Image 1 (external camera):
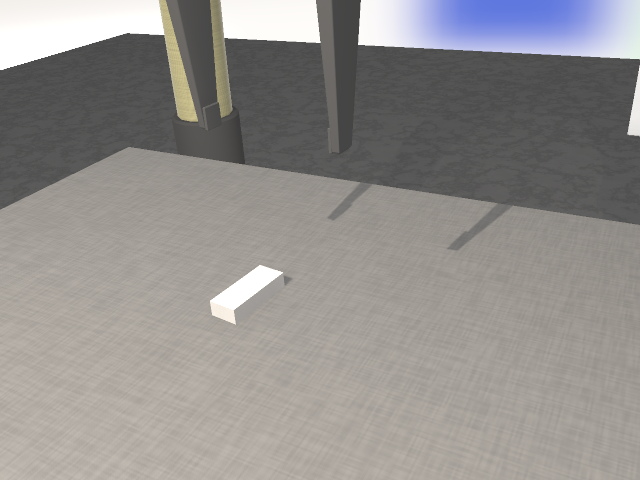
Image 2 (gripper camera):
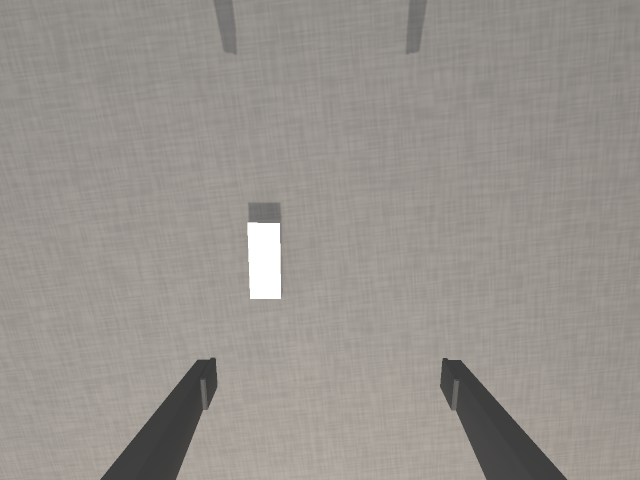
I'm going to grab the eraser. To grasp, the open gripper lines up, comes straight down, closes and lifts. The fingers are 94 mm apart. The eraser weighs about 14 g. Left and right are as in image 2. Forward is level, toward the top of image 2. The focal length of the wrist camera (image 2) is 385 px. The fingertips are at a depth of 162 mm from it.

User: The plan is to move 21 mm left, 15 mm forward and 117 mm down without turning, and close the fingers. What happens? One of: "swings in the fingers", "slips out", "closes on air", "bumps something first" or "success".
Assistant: closes on air
